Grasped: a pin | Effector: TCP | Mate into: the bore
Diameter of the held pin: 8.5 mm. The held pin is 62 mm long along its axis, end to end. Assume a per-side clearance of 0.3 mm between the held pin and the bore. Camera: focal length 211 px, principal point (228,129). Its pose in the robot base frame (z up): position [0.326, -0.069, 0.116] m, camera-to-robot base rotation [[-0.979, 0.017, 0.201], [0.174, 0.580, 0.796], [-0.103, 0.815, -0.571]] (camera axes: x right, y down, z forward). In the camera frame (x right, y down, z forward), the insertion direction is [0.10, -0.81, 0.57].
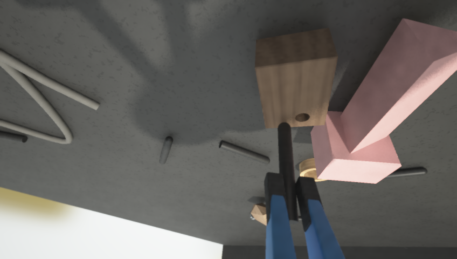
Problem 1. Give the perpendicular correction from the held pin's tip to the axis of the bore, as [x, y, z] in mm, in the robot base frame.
[-11.7, -2.7, 0.0]
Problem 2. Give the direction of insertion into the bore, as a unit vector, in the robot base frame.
[0.00, 0.00, -1.00]
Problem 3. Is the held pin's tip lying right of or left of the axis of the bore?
Left
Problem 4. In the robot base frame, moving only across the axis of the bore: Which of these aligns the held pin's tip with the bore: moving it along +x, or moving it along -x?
-x
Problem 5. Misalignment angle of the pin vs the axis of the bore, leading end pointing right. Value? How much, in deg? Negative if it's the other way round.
0.0
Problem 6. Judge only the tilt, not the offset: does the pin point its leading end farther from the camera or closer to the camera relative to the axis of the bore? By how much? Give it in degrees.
0.0°
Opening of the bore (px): (302,117)
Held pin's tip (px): (283,123)
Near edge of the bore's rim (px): (302,113)
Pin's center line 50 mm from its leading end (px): (288,198)
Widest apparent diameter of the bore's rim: 15 px
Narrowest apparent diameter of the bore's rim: 9 px
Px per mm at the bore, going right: 1.6
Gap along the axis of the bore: 2 mm
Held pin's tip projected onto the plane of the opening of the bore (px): (283,120)
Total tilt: 0.0°
